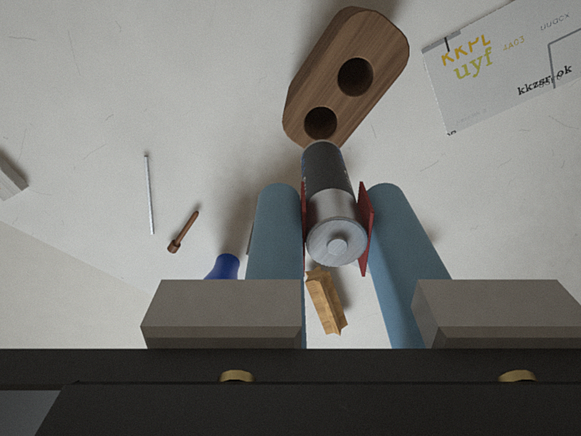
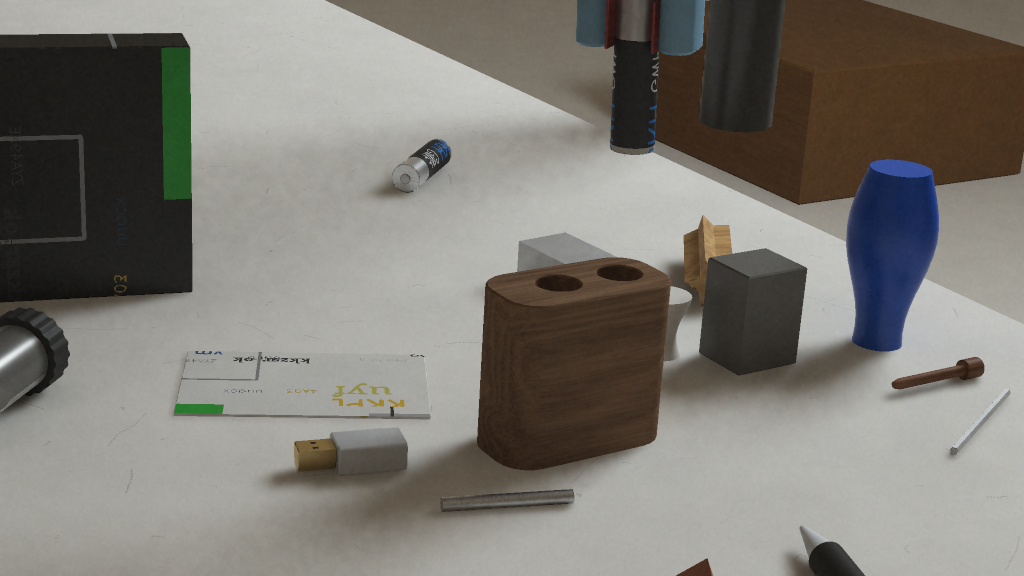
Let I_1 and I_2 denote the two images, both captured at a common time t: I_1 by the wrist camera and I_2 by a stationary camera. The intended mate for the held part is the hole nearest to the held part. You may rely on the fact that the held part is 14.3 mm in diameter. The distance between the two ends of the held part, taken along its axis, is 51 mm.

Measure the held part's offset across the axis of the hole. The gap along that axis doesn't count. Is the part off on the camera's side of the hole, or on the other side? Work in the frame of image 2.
the camera's side
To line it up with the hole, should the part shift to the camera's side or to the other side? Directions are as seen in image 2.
the other side
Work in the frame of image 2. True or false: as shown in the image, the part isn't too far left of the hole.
True
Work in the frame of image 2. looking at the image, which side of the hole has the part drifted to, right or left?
right
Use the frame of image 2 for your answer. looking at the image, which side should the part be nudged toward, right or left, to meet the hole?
left
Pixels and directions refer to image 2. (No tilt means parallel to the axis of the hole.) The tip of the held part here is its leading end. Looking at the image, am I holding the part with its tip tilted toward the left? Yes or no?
No
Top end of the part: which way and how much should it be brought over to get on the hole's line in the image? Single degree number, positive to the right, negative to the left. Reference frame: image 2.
2°
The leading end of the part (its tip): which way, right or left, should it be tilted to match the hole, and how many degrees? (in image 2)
Left, 2°
